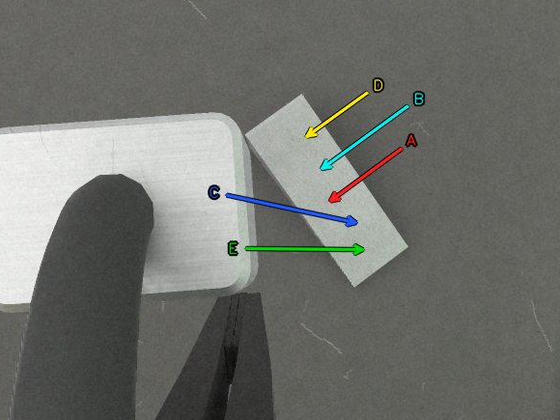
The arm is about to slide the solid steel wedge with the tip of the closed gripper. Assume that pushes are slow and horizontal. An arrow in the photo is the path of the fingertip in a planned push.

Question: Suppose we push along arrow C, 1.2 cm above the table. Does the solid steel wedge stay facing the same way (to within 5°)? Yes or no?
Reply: No
